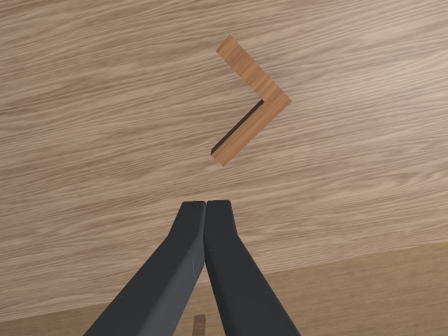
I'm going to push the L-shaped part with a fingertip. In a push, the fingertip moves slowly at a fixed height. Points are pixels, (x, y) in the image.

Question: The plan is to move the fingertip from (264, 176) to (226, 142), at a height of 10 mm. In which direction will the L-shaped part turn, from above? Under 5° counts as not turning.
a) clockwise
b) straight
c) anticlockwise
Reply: a
